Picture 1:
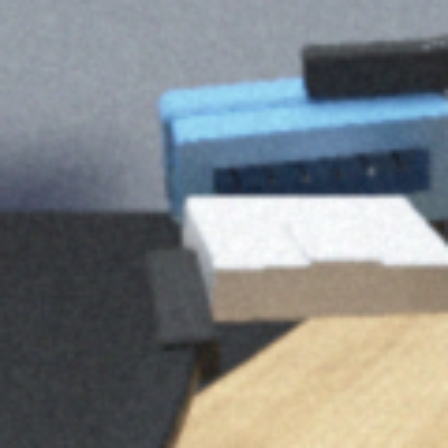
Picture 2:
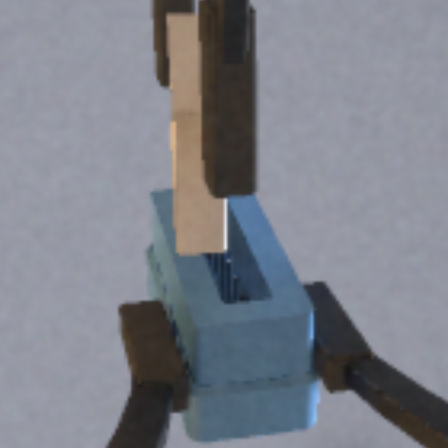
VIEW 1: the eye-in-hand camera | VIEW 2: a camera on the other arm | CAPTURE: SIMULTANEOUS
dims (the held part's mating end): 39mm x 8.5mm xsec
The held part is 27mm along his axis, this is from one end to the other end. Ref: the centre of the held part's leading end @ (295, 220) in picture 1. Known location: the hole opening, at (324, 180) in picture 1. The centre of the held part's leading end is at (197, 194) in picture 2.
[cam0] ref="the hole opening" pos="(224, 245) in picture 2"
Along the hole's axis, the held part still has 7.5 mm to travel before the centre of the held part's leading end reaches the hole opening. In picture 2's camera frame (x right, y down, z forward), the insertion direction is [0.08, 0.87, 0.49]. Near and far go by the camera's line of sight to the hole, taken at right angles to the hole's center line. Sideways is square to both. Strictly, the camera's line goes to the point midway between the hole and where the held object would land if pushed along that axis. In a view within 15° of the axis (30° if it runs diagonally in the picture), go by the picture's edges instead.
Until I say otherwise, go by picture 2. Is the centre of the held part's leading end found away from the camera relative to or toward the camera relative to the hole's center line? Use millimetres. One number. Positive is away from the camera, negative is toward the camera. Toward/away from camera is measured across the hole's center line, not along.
5.8
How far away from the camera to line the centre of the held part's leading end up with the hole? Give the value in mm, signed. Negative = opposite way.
-5.8
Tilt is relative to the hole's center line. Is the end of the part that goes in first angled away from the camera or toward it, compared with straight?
away
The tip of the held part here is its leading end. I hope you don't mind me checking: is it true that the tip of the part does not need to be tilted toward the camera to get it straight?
No
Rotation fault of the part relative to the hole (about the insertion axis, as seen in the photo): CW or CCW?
CW
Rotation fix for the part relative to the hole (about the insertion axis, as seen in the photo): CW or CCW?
CCW
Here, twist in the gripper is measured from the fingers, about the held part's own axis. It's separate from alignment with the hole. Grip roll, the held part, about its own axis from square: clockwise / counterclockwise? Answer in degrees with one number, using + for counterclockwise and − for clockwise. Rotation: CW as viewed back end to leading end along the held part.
-8
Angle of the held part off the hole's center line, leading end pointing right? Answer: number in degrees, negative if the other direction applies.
-1
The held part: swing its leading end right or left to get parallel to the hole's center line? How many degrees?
right, 1°
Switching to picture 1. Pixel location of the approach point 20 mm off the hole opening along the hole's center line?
(348, 226)
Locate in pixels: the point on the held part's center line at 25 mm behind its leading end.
(338, 284)
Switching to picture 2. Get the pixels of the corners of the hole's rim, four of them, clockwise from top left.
(182, 200), (226, 196), (274, 298), (222, 304)
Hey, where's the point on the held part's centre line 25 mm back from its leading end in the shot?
(195, 69)
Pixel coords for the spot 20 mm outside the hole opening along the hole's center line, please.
(223, 144)
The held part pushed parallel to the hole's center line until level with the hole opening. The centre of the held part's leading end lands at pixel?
(197, 230)
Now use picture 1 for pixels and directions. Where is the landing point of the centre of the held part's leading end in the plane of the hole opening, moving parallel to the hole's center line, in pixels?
(287, 203)
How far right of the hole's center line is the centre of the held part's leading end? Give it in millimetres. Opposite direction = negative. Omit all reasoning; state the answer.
-7.6
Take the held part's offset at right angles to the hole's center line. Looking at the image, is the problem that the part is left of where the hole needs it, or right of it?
It's left of it.
